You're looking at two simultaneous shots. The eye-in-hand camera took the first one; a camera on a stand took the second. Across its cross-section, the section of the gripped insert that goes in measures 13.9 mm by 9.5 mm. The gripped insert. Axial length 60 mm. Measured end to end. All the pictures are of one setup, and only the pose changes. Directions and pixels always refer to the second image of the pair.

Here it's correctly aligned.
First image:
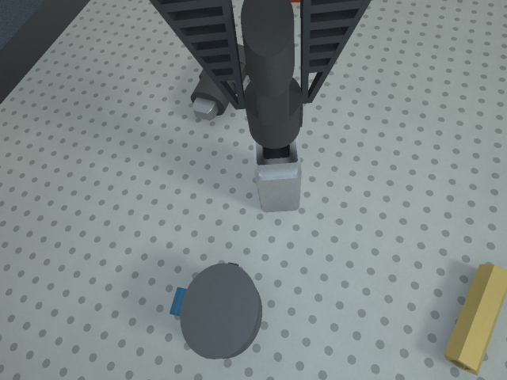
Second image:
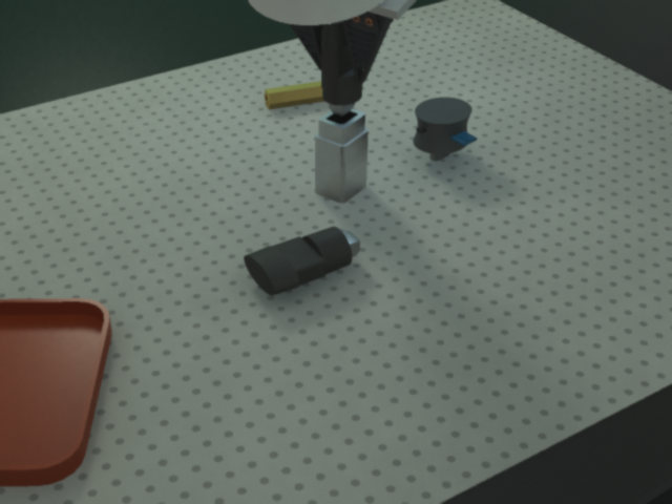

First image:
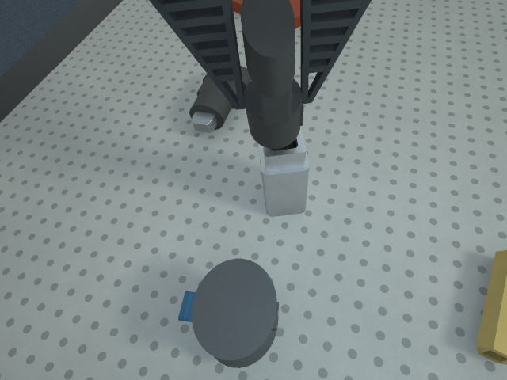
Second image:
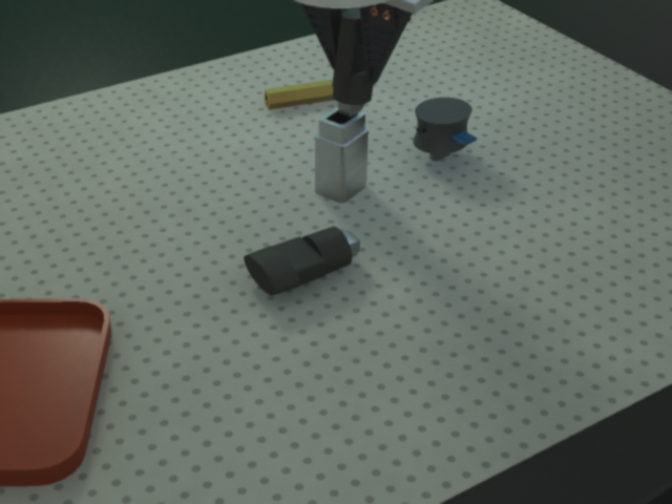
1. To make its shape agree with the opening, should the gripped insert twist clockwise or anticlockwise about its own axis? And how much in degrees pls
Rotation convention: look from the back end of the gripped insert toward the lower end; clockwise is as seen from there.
Anticlockwise, 1°
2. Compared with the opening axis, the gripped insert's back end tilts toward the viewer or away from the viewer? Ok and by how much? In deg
Away, 6°
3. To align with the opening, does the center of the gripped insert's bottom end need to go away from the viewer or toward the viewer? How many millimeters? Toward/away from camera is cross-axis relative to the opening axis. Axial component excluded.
Toward, 1 mm
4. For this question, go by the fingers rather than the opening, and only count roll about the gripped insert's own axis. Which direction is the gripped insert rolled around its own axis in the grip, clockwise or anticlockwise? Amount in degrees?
Anticlockwise, 3°

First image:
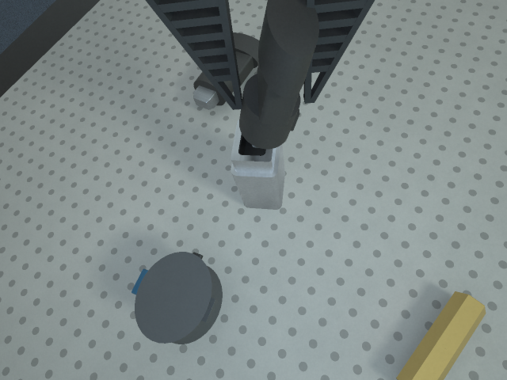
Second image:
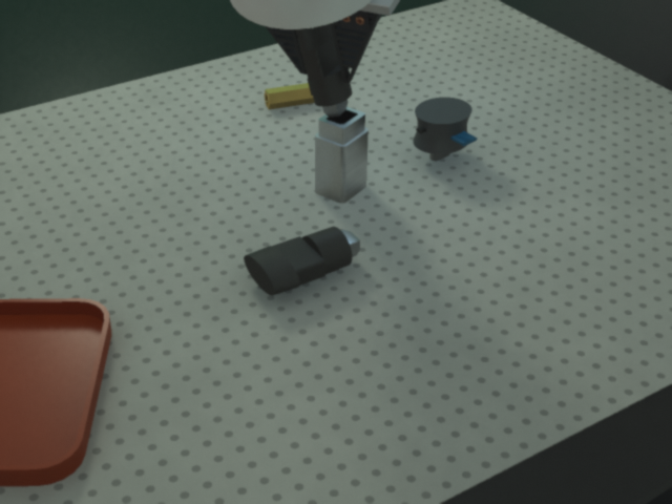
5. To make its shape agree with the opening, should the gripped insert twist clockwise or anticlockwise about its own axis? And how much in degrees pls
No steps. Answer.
Clockwise, 9°
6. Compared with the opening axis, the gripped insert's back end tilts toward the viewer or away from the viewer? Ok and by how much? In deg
Away, 6°
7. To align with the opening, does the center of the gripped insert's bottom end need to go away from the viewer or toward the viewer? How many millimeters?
Toward, 2 mm
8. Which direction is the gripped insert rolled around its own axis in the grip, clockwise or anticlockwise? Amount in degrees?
0°

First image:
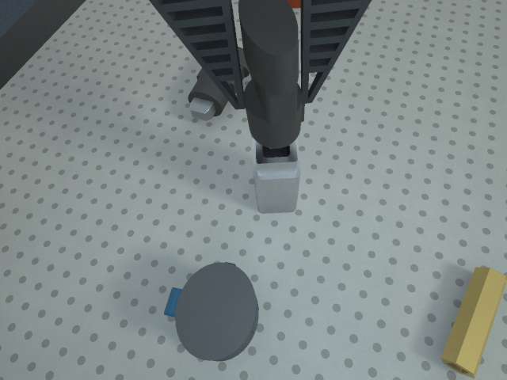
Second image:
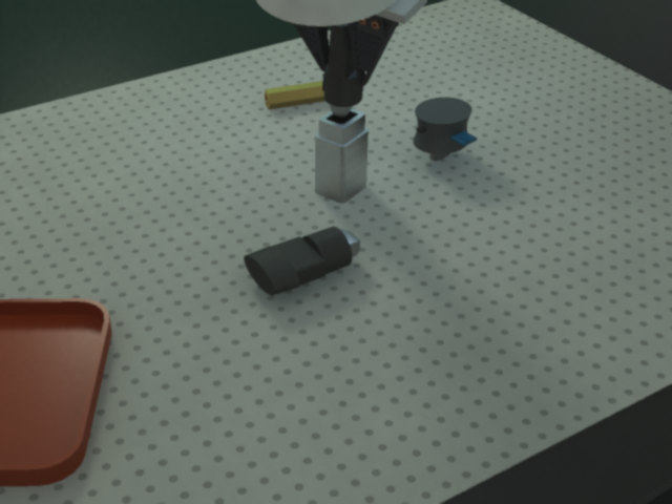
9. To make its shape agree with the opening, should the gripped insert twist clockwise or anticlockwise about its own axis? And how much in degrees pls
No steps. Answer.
Clockwise, 13°
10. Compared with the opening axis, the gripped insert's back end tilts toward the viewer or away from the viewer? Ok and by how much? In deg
0°
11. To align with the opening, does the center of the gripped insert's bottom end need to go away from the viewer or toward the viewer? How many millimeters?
0 mm
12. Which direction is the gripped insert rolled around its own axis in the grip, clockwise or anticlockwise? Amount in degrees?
Anticlockwise, 13°

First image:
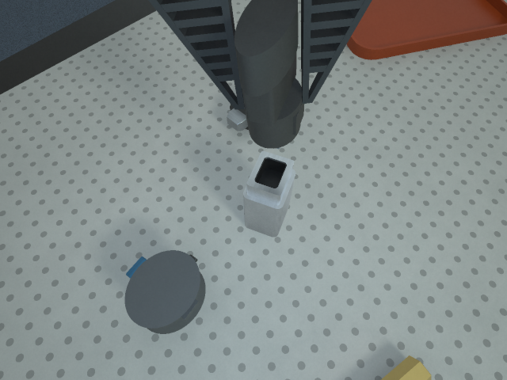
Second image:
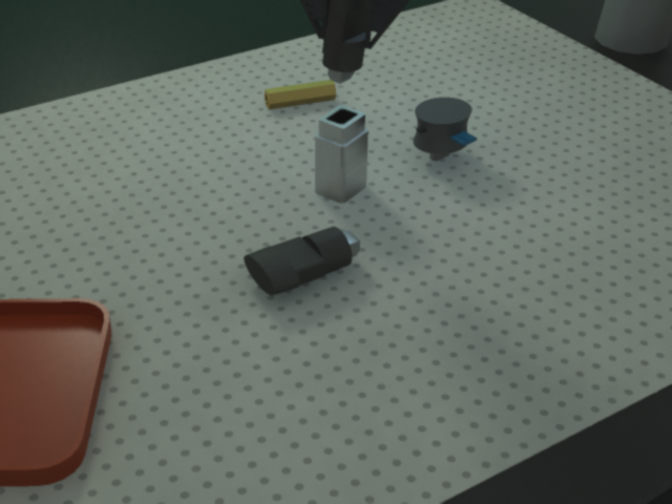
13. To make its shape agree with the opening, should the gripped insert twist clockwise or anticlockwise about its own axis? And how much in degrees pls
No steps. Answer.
0°
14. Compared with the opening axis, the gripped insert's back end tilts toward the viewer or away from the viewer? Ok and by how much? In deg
Away, 2°
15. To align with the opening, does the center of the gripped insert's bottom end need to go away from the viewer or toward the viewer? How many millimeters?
Away, 2 mm
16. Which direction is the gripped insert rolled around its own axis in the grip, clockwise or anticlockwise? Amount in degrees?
Clockwise, 22°
